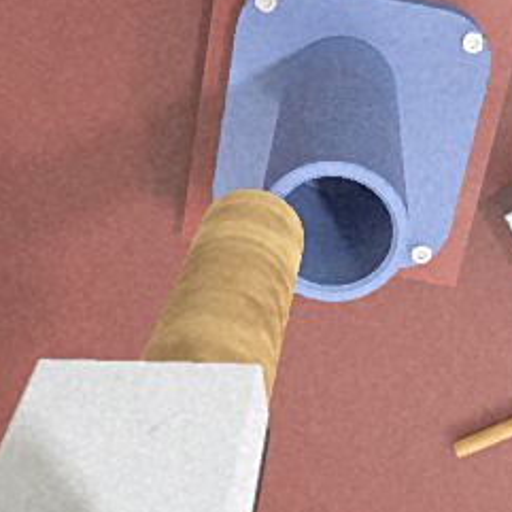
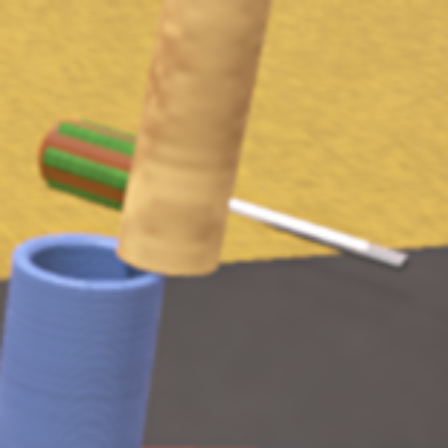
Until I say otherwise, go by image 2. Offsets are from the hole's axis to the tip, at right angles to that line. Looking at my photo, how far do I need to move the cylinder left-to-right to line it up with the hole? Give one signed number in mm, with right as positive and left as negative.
-12.3 mm
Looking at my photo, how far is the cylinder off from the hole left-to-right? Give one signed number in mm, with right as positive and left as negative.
+12.3 mm
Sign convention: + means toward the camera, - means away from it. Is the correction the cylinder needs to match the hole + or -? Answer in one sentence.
The correction is +.
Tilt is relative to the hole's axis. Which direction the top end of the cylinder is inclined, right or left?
It is inclined to the right.
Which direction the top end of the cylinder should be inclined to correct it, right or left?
It should be inclined to the left.
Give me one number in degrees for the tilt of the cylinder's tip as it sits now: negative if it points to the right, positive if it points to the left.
+3°
